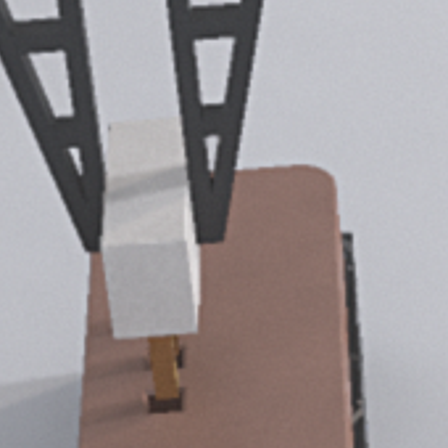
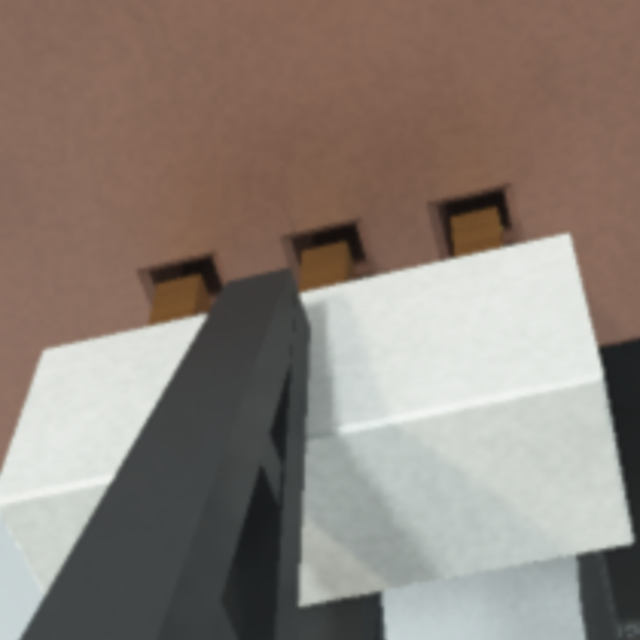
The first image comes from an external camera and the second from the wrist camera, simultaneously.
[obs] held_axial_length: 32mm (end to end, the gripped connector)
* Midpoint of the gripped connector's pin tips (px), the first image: (168, 348)
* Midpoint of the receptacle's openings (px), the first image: (165, 357)
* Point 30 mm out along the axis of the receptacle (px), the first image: (144, 200)
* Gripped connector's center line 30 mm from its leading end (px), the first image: (148, 191)
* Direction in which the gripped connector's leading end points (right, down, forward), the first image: [0.07, 0.82, 0.56]
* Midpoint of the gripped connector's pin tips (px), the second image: (330, 266)
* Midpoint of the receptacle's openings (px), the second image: (331, 264)
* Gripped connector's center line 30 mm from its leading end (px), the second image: (319, 500)
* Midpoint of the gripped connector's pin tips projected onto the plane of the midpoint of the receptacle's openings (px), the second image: (330, 256)
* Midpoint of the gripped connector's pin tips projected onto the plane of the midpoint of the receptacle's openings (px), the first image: (169, 357)
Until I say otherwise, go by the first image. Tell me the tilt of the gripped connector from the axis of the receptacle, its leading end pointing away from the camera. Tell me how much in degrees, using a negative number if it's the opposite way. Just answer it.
0
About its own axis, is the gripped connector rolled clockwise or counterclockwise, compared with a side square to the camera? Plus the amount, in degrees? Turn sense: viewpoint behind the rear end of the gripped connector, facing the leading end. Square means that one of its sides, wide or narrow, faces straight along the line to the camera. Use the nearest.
Clockwise, 5 degrees
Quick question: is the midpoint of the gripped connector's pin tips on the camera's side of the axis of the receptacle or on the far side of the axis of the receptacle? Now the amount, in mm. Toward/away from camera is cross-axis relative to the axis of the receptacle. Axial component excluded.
Camera's side, 0.2 mm
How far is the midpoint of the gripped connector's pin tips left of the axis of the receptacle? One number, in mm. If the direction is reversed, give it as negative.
-0.7
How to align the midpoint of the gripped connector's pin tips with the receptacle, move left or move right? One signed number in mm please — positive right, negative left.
-0.7
